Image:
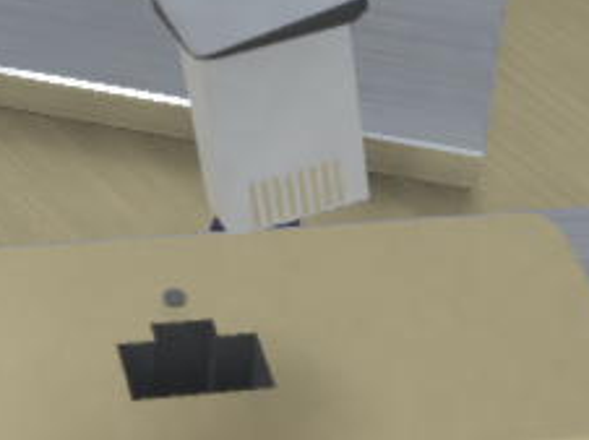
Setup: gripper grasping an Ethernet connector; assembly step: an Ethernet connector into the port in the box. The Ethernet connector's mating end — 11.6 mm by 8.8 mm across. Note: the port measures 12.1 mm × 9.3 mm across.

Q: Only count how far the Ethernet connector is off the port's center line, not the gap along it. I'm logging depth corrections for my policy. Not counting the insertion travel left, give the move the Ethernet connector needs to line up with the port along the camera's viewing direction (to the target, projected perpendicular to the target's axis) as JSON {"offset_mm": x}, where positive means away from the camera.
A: {"offset_mm": -7.8}

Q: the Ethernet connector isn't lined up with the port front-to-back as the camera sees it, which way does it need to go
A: forward, toward the camera

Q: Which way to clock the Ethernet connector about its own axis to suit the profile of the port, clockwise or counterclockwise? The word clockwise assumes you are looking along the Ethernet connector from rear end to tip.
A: clockwise

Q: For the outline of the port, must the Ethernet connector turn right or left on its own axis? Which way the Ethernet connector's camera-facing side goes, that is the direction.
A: left

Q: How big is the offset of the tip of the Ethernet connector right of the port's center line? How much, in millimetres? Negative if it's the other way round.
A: 6.2

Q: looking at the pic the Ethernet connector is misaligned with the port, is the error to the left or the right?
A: to the right

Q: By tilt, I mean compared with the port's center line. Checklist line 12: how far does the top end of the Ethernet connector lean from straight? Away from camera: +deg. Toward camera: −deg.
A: 9°

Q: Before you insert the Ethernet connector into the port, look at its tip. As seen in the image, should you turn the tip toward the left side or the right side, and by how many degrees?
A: The left side, 14 degrees

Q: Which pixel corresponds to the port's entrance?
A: [195, 365]

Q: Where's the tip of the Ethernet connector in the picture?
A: [288, 203]

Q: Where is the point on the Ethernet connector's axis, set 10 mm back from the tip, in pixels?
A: [269, 81]

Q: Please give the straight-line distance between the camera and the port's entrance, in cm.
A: 14.2 cm

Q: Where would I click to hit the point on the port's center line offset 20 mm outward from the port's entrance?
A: [212, 154]

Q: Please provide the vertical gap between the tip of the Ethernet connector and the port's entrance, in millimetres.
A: 11.1 mm

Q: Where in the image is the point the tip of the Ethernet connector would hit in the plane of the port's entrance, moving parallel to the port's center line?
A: [274, 314]

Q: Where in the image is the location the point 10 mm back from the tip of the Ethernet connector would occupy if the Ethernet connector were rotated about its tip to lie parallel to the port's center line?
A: [301, 91]

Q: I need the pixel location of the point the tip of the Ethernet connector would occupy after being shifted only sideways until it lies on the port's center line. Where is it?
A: [204, 254]
